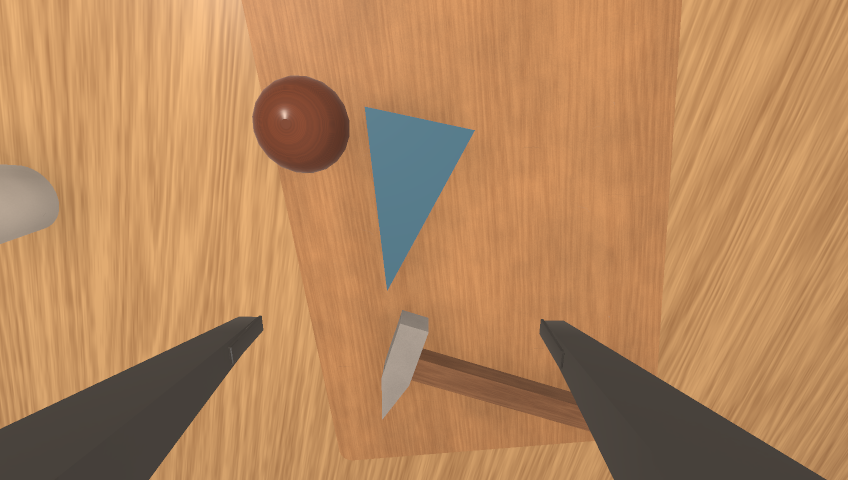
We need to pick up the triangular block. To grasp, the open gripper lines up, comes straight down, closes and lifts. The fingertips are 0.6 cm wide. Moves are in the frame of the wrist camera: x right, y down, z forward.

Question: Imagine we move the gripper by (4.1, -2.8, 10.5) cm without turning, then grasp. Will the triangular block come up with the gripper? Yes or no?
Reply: No
